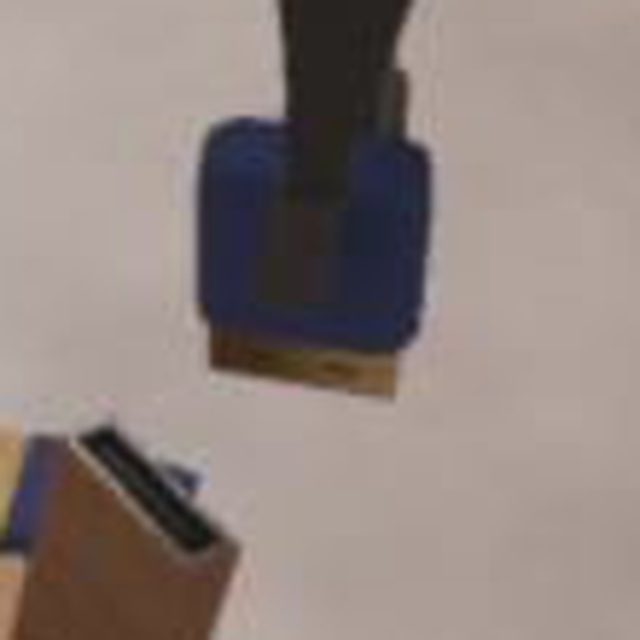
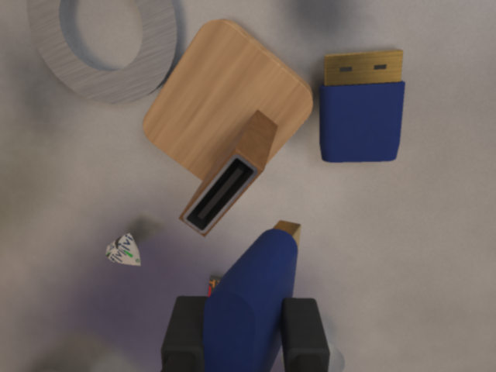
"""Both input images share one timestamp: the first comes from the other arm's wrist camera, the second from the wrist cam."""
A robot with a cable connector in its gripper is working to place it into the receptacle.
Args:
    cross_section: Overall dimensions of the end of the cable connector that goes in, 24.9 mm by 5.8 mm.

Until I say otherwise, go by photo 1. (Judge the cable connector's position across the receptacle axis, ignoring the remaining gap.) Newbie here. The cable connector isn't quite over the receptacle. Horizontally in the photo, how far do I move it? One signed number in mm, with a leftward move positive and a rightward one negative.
+15 mm

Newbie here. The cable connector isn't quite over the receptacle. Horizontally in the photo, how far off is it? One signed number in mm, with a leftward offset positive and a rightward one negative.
-15 mm

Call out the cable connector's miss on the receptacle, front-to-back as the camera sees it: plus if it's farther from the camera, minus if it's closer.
+19 mm

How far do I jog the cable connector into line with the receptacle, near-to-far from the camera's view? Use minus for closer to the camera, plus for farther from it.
-19 mm

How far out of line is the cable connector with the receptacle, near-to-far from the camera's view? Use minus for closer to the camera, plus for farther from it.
+19 mm

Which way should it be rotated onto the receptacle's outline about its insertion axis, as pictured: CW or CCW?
CW

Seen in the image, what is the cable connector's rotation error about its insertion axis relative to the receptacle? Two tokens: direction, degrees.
anticlockwise 36

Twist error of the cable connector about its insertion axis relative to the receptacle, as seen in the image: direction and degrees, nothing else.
counterclockwise 36°

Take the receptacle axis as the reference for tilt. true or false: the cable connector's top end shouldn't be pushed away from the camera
false

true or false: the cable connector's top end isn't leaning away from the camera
true

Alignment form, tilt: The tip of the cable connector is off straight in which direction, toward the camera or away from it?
The tip is off straight by 11° away from the camera.

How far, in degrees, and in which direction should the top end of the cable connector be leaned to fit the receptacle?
11° to the right
